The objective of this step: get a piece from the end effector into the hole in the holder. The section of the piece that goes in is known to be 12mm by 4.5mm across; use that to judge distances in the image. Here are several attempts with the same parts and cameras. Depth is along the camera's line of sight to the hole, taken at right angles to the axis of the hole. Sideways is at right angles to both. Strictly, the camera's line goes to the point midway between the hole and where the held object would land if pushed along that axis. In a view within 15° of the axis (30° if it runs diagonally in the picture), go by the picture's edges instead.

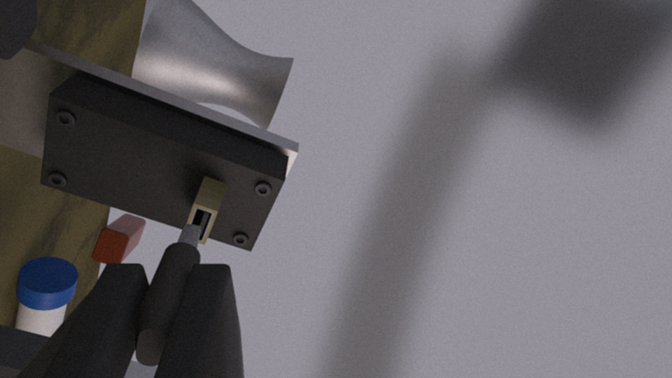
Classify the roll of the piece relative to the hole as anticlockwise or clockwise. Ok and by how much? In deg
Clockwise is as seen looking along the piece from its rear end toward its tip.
8 degrees anticlockwise
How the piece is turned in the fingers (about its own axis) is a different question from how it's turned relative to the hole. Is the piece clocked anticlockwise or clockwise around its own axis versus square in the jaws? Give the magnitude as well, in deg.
16 degrees clockwise
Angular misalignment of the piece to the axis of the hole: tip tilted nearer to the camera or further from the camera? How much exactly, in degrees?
10 degrees further

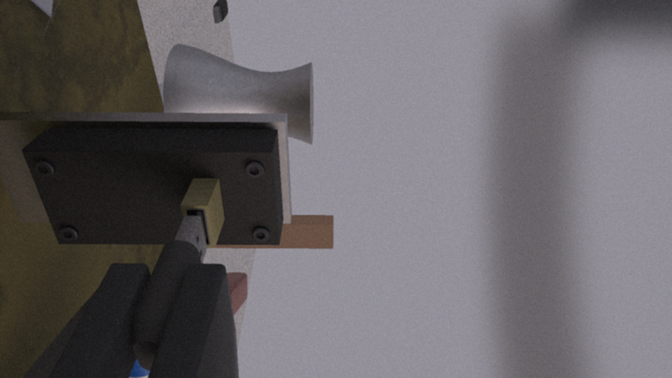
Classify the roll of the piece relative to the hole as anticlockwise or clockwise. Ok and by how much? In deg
0 degrees
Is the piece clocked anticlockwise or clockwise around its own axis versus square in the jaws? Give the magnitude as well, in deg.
0 degrees
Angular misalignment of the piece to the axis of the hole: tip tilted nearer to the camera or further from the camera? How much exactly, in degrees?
3 degrees nearer

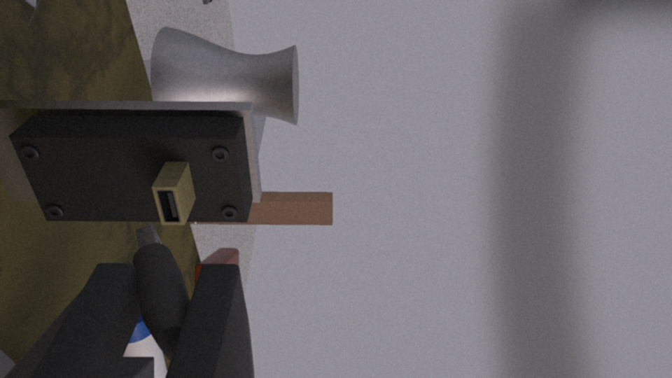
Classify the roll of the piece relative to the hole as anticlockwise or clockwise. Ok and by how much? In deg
10 degrees anticlockwise
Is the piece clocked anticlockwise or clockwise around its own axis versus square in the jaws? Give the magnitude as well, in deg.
12 degrees anticlockwise
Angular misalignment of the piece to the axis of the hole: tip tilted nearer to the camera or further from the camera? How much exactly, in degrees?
18 degrees further

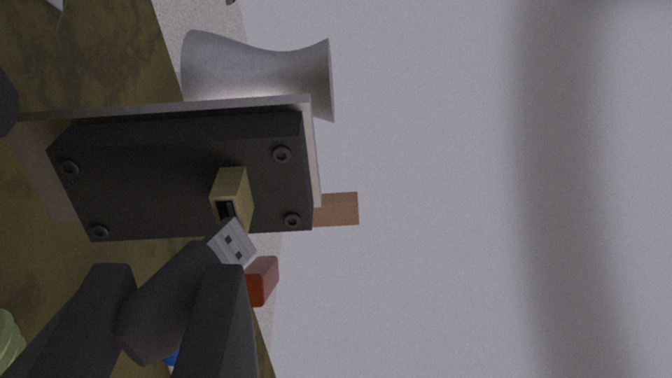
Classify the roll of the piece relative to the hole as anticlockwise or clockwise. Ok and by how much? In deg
23 degrees anticlockwise
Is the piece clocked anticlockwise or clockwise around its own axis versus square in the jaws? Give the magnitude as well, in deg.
29 degrees anticlockwise
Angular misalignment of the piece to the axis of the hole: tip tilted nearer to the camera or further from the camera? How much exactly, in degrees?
14 degrees nearer

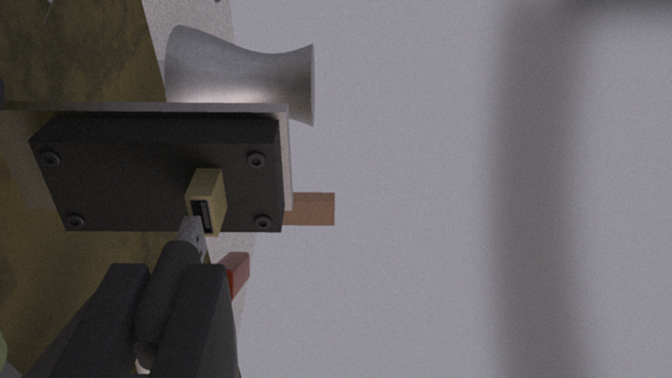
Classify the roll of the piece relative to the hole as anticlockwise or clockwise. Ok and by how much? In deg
0 degrees
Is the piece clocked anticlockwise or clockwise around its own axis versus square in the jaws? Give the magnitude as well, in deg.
0 degrees
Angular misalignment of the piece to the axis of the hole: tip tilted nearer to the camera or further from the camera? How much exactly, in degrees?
0 degrees
